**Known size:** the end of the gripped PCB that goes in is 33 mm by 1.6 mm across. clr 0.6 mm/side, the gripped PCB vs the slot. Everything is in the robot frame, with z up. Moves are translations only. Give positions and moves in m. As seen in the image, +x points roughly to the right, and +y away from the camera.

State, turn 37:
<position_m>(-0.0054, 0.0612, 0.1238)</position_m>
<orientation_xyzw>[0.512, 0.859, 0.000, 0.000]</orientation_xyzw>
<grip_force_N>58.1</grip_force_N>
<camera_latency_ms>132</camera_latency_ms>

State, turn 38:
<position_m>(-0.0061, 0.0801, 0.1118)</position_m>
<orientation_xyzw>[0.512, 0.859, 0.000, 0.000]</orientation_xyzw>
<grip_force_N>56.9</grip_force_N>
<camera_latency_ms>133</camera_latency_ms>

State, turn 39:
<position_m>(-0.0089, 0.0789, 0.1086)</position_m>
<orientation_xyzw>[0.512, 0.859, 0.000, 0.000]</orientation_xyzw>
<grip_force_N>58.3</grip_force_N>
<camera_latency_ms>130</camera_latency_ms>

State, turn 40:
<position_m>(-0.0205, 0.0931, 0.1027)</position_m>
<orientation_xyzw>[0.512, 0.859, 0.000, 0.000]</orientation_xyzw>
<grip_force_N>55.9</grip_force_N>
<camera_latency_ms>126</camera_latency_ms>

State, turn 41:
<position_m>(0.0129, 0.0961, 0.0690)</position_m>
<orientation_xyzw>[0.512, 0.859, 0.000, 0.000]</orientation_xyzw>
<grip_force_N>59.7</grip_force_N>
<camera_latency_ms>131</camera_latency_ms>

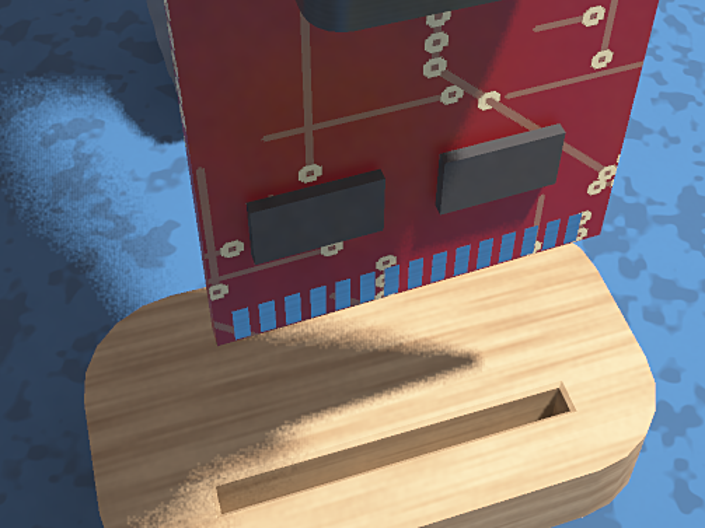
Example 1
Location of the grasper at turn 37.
(-0.0054, 0.0612, 0.1238)

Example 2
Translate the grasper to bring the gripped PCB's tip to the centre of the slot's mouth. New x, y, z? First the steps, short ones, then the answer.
Now at (0.0129, 0.0961, 0.0690)
Move by (-0.0003, -0.0023, -0.0224)
x: 0.0129 - 0.0003 = 0.0126
y: 0.0961 - 0.0023 = 0.0938
z: 0.0690 - 0.0224 = 0.0466
=> (0.0126, 0.0938, 0.0466)
